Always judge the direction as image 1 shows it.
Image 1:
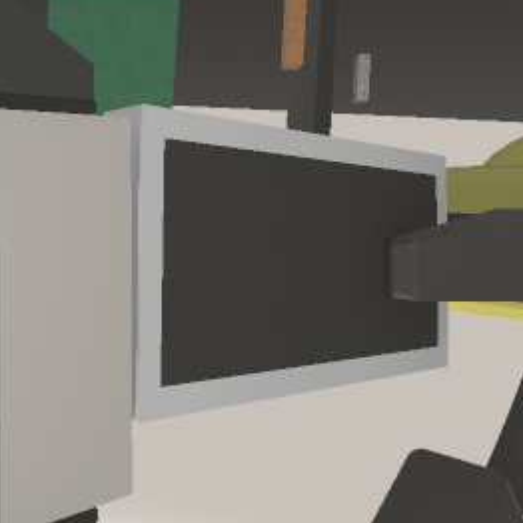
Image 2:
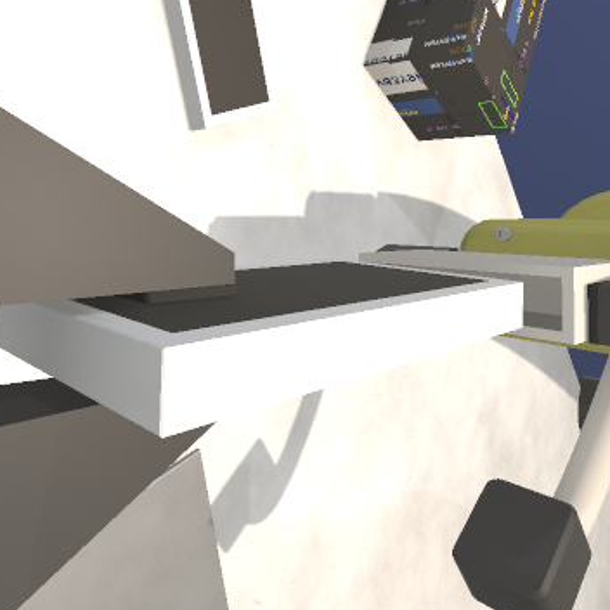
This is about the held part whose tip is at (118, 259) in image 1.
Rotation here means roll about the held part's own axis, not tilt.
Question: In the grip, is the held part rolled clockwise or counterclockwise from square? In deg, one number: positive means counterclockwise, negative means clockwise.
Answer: 3
